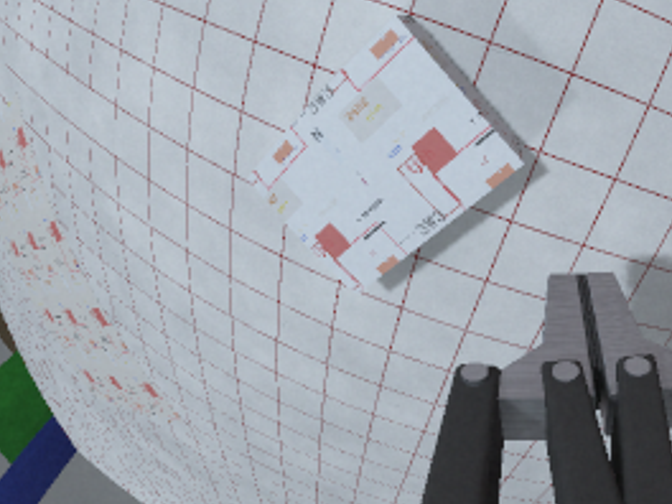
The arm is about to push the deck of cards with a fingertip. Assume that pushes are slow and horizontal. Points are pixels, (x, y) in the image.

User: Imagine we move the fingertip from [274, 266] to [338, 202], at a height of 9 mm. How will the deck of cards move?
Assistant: It slides along with almost no turn.
